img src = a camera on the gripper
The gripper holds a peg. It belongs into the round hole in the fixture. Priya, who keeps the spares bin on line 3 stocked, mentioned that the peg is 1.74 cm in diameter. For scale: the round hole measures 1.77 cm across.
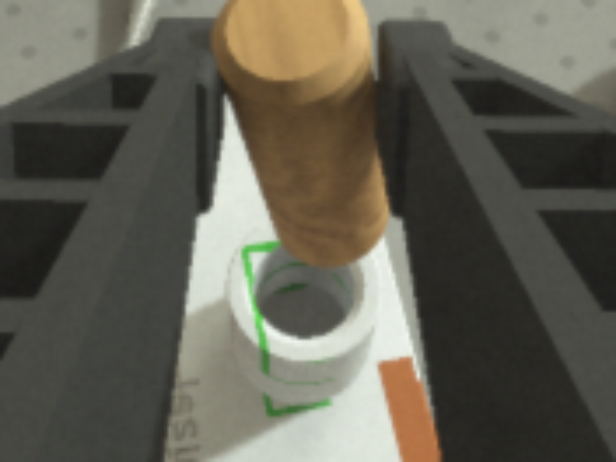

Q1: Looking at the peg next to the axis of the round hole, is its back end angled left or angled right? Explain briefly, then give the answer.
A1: Lower end at [330, 216]
50 mm back along its center line: [292, 49]
If it were straight, that would be at [348, 46]
The difference has a component of 56.1 px left
At about 8.97 px/mm, that's 56.1 / 8.97 = 6.3 mm
Its back end leans asin(6.3 / 50) = 7° that way, so its lower end points right
Answer: left
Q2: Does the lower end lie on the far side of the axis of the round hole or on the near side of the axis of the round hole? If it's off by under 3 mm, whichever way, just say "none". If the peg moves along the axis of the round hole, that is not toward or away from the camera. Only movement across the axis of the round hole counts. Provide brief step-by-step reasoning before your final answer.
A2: Lower end at [330, 216], round hole at [304, 285]
Gap along the axis ≈ 28.7 mm
Pushed straight in, it lands at [324, 280]
Its miss has a component of 7.1 px to the far side
Scale that way ≈ 5.61 px/mm
Offset = 7.1 / 5.61 = 1.3 mm
Answer: none
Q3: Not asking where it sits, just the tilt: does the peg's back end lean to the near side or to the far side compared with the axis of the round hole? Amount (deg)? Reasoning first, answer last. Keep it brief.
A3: If it were straight, the peg would be seen about 22° from end-on
It's seen about 22° from end-on
Its back end leans 22 - 22 = 0°
Answer: 0 deg
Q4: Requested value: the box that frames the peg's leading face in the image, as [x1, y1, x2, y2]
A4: [286, 175, 375, 258]
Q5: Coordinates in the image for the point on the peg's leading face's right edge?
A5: [375, 218]
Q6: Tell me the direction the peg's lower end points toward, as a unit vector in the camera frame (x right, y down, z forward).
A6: [0.15, 0.48, 0.86]
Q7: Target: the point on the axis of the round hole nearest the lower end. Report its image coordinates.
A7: [308, 222]
